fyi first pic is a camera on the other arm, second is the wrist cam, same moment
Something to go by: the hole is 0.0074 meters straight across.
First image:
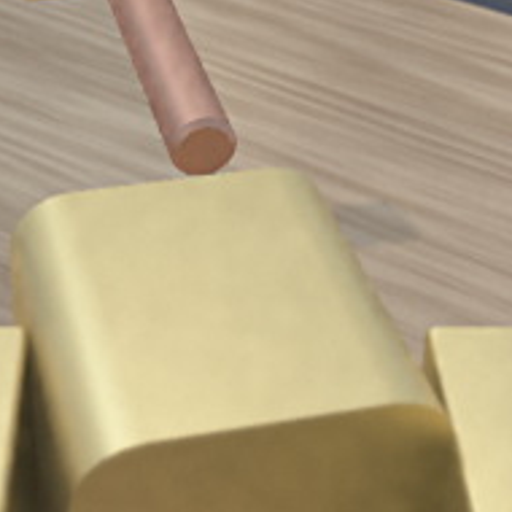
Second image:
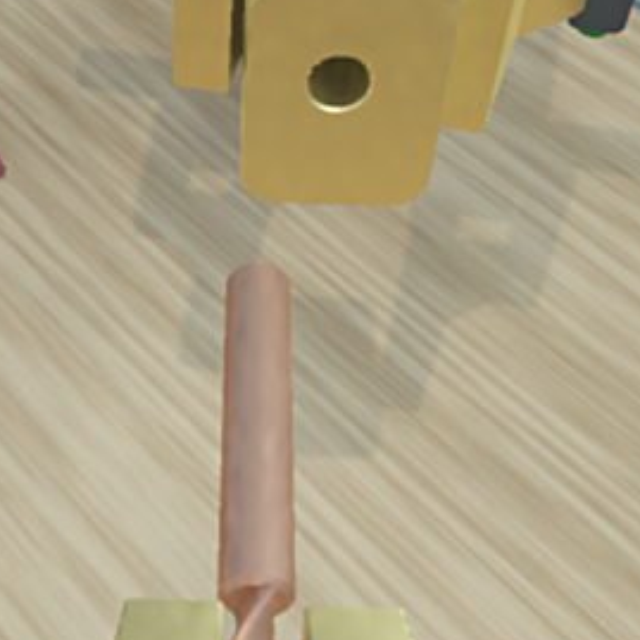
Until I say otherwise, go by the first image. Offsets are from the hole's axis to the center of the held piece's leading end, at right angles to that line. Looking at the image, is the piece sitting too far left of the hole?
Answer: No
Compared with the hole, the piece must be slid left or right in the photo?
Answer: Left
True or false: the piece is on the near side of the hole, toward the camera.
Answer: False
